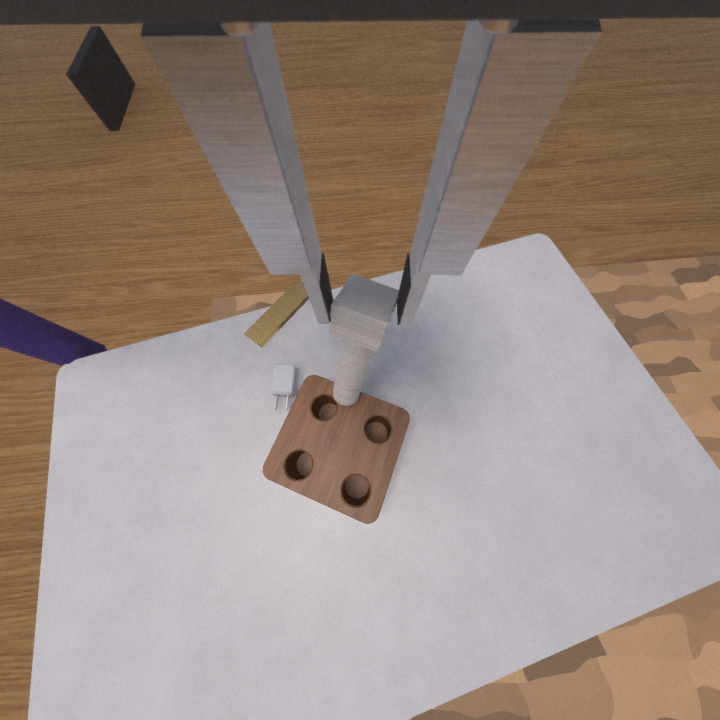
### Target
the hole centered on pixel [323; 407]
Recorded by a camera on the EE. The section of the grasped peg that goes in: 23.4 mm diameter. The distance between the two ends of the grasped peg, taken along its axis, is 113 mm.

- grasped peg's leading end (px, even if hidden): (345, 394)
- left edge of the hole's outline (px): (311, 407)
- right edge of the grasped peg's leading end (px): (356, 395)
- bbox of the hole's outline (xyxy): [311, 394, 336, 420]
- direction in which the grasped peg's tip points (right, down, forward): [-0.16, 0.60, 0.79]
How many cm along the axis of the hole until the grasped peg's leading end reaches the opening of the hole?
Hard to tell when looking along the axis: probably 0.00 to 2.20 cm. A look from the side would settle it.
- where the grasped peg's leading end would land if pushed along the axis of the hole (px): (346, 397)
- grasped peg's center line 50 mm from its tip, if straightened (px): (341, 379)
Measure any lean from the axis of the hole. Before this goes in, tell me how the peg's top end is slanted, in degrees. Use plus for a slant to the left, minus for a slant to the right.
-10°
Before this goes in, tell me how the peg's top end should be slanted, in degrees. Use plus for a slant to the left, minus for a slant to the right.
+10°
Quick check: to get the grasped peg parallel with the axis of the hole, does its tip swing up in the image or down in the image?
up
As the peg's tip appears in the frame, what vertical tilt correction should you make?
Tip tilted up
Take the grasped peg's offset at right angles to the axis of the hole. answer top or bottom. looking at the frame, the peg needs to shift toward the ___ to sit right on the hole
bottom
